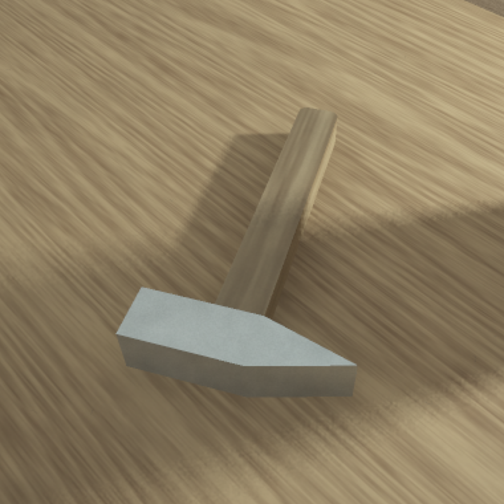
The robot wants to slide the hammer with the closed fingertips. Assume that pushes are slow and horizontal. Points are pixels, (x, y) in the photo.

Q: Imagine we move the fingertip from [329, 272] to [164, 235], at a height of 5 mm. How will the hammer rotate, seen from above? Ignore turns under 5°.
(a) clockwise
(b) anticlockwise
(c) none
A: b

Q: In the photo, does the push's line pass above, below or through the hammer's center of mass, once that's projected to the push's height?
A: Above it

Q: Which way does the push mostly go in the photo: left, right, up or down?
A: left
